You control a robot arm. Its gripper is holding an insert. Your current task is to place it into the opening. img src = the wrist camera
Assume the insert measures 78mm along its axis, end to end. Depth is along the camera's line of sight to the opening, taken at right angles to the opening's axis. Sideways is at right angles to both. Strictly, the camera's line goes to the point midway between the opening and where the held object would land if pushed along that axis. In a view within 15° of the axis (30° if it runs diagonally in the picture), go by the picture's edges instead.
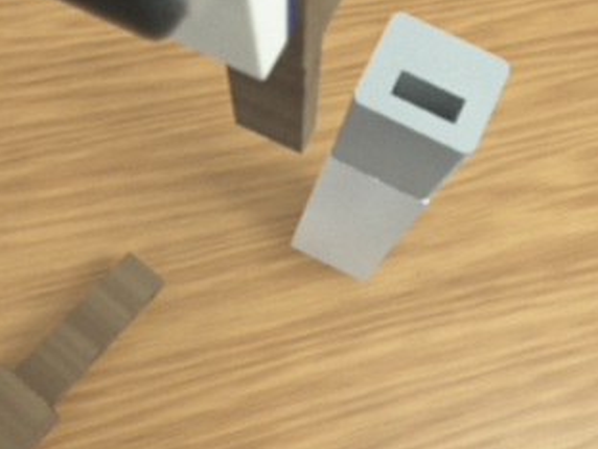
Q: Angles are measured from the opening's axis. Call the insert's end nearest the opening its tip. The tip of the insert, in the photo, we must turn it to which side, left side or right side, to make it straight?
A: left
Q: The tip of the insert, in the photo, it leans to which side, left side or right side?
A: right
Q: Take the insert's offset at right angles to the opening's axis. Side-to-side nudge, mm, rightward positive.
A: 29 mm
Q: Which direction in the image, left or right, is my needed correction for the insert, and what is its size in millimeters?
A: Right, 29 mm
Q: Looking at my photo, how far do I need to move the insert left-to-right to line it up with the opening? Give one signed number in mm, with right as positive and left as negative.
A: +29 mm
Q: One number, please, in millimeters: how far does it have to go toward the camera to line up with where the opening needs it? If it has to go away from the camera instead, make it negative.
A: -23 mm
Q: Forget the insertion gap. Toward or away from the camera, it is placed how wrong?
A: Too much toward the camera
